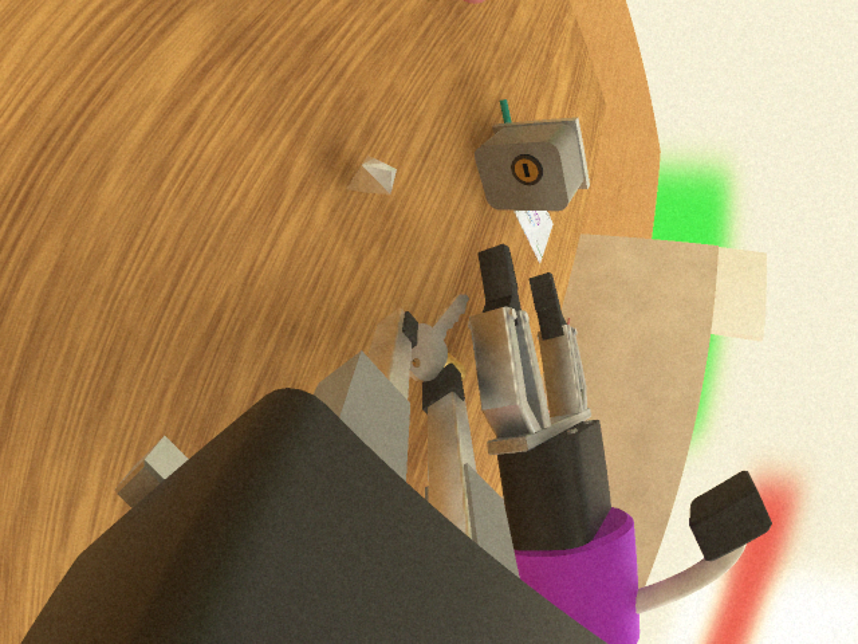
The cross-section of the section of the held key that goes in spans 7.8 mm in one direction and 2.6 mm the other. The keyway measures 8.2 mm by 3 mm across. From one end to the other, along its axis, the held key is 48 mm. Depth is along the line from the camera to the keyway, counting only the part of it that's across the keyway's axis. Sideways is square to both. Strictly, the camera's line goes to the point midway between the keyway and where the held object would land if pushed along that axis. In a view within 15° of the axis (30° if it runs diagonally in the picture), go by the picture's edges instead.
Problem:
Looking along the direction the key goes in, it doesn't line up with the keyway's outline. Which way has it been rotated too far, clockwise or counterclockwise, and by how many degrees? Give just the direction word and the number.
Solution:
counterclockwise 25
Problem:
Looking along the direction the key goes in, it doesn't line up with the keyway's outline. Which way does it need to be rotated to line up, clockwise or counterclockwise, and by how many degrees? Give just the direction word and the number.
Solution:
clockwise 25
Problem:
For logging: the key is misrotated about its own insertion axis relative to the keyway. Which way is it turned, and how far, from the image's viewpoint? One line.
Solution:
counterclockwise 25 degrees
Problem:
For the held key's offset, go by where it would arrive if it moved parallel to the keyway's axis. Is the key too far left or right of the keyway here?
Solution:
right
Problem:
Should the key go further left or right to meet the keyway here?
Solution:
left
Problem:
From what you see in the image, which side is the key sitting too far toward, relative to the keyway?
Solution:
The right
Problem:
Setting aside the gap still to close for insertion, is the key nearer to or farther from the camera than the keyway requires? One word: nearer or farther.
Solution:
farther
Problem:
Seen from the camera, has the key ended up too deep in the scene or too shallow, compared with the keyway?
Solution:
Too deep
